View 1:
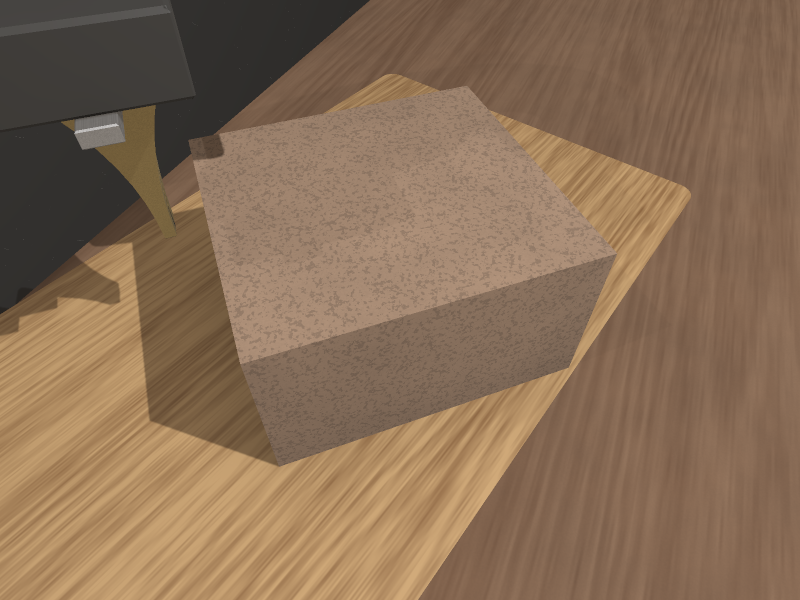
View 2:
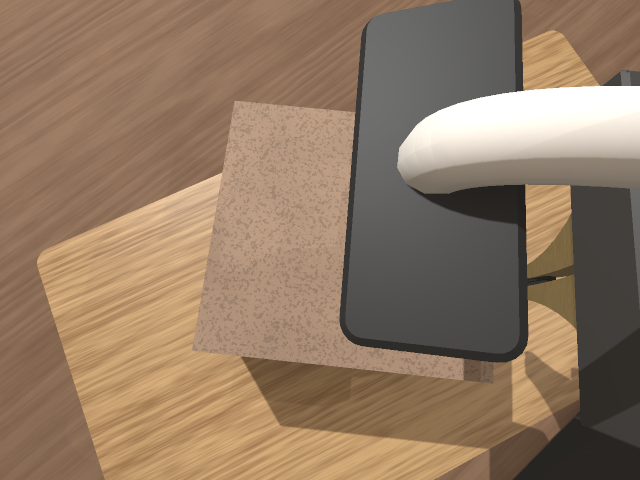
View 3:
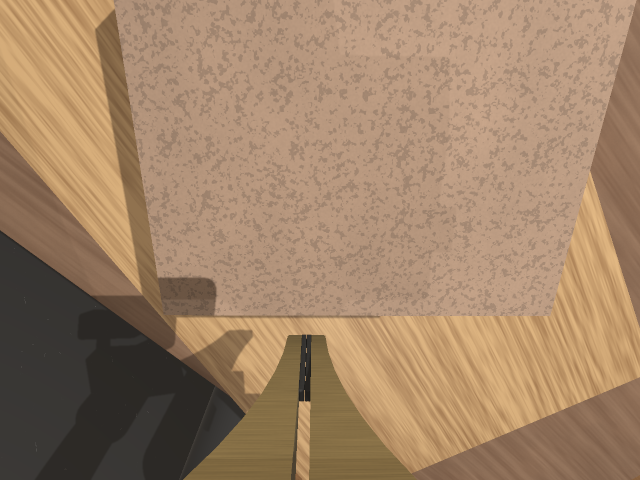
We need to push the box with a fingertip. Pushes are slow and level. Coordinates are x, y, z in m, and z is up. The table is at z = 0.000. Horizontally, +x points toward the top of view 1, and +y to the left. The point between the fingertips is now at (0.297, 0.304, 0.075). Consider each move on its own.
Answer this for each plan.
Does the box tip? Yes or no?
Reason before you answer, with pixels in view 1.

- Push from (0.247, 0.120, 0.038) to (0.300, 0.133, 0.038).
Center of mass: (382, 256)
Path: (578, 367) to (531, 280)
The push is 0.038 m up, and the edge of the base is 0.080 m past the center of mass.
Tipping takes table friction over about 2.1, and most tables have less.
Answer: No

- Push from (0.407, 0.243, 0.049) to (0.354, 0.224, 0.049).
Center of mass: (382, 256)
Path: (330, 139) to (357, 194)
The push is 0.049 m up, and the edge of the base is 0.072 m past the center of mass.
Tipping takes table friction over about 1.5, and most tables have less.
Answer: No

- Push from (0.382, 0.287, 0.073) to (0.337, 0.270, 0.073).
Center of mass: (382, 256)
Path: (243, 127) to (261, 176)
The push is 0.073 m up, and the edge of the base is 0.080 m past the center of mass.
Tipping takes table friction over about 1.1, and most tables have less.
Answer: No

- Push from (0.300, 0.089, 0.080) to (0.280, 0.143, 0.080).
Center of mass: (382, 256)
Path: (645, 217) to (532, 248)
The push is 0.080 m up, and the edge of the base is 0.088 m past the center of mass.
Tipping takes table friction over about 1.1, and most tables have less.
Answer: No

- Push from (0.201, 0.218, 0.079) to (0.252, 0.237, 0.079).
Center of mass: (382, 256)
Path: (347, 413) to (305, 298)
The push is 0.079 m up, and the edge of the base is 0.080 m past the center of mass.
Tipping takes table friction over about 1.0, and most tables have less.
Answer: No
